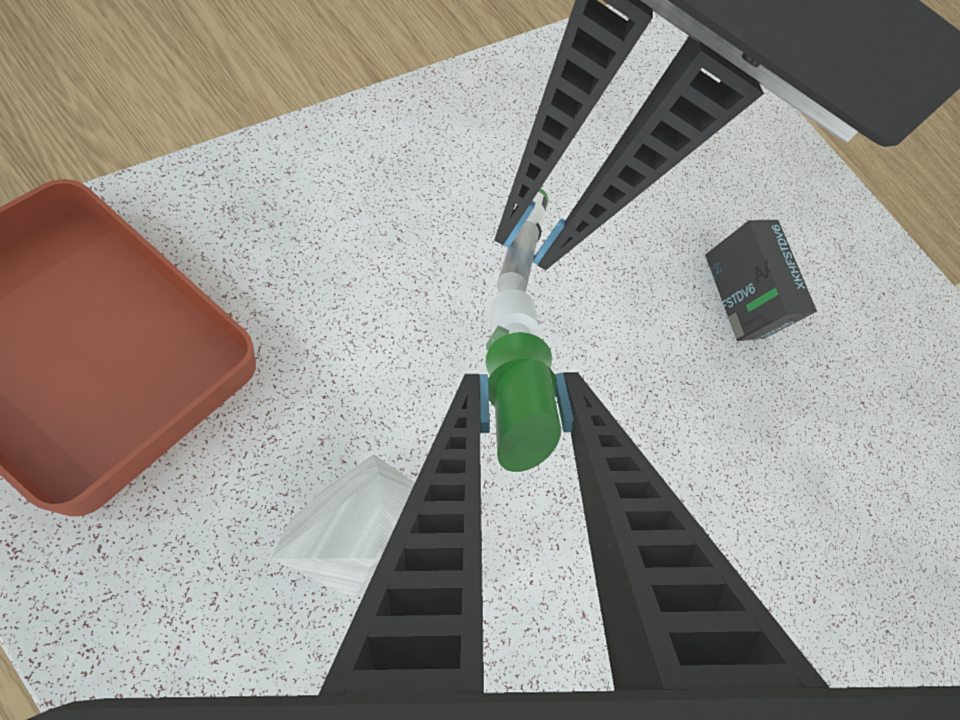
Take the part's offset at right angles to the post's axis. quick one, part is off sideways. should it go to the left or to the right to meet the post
to the left

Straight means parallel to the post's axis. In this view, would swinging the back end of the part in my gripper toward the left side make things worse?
No

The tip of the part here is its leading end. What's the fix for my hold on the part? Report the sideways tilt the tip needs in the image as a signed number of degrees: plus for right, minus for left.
10°

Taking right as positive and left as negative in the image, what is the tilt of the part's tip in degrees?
-10°

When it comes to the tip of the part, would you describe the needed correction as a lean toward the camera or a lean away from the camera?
Toward

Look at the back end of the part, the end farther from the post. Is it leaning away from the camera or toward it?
Toward it

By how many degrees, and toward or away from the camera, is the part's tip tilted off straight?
3 degrees, away from the camera.

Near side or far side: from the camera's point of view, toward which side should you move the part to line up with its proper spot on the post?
Near side
